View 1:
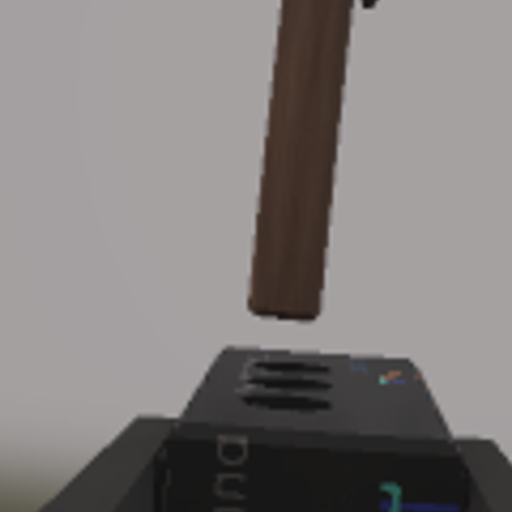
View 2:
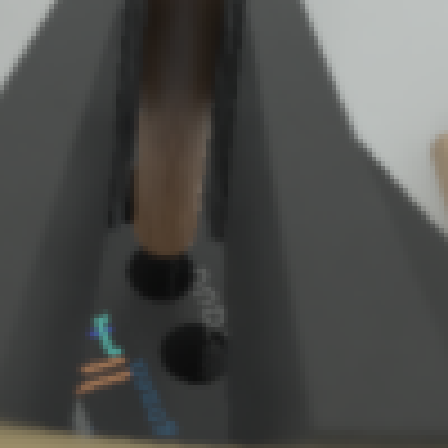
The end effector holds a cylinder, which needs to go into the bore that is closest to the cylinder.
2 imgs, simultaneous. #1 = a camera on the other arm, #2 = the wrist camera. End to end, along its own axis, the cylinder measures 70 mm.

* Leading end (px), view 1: (283, 318)
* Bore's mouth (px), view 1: (290, 383)
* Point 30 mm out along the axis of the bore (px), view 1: (308, 108)
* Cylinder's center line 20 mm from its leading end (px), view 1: (302, 133)
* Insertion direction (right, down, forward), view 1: [-0.07, 1.00, -0.07]
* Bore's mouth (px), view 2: (161, 272)
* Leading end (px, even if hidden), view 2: (165, 231)
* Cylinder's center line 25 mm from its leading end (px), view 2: (172, 145)
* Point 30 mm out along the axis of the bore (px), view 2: (170, 158)
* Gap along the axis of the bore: 7.3 mm
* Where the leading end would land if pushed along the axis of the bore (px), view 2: (163, 256)
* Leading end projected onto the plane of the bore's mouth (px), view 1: (279, 386)
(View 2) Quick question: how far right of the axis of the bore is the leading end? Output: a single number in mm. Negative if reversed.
+0.1
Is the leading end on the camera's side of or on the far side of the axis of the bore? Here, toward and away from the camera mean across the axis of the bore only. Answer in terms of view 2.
Far side
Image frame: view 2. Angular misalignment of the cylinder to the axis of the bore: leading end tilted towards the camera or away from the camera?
Away
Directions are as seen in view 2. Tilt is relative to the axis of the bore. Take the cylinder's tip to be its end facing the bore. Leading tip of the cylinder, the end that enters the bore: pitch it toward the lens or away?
Toward the lens
